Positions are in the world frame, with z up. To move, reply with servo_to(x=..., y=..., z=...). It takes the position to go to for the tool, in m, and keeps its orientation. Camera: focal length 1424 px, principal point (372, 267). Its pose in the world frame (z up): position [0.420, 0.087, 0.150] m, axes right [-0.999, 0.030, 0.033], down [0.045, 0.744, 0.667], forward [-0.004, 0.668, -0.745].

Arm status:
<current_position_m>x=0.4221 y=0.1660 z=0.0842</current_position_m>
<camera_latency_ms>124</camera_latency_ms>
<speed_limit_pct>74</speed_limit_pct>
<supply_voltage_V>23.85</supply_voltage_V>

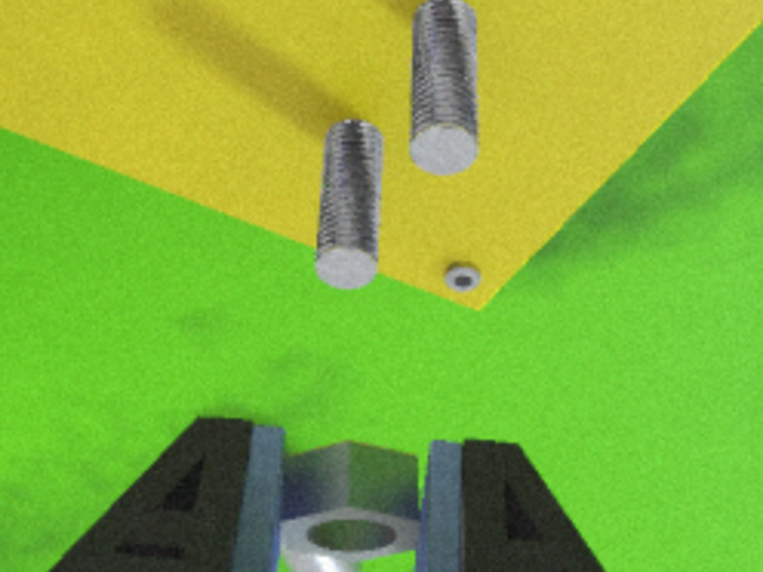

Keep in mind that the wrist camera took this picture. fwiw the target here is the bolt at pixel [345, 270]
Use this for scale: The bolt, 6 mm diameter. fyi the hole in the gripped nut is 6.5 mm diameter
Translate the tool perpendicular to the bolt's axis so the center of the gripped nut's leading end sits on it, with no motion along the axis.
servo_to(x=0.4245, y=0.1779, z=0.0825)
